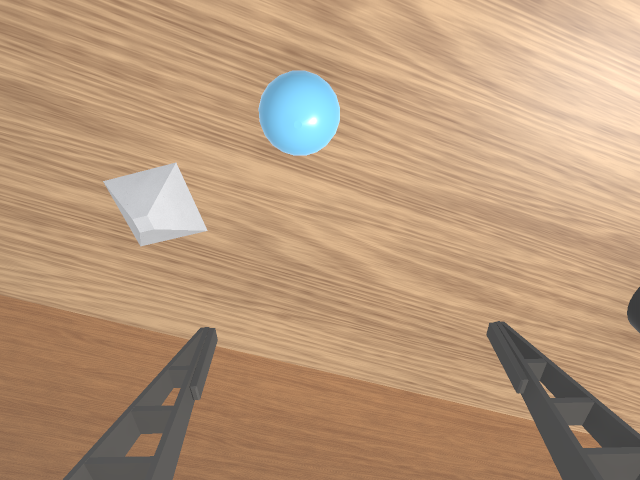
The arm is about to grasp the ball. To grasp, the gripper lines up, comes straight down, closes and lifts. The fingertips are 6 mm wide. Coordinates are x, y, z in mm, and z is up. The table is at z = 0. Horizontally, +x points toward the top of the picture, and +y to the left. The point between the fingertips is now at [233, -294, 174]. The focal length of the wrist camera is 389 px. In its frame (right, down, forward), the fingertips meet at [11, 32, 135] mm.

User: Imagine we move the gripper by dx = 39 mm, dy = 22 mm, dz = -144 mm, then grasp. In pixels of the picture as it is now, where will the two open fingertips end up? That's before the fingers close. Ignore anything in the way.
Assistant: [224, 117] and [377, 114]

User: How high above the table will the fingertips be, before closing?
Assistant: 30 mm

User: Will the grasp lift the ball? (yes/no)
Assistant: yes

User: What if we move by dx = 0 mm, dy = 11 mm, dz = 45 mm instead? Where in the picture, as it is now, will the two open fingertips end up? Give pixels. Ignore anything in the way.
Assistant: [131, 465] and [510, 457]

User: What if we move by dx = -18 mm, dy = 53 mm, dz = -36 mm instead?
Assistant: [122, 307] and [331, 302]

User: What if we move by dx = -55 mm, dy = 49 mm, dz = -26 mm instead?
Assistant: [141, 380] and [338, 376]
